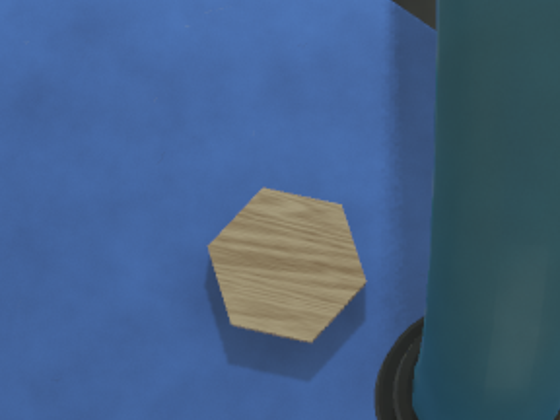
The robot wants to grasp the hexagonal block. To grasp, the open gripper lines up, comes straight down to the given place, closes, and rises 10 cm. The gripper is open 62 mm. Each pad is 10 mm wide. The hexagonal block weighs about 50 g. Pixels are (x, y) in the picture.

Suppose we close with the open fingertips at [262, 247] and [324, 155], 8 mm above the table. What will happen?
A finger hits the hexagonal block on the way in.
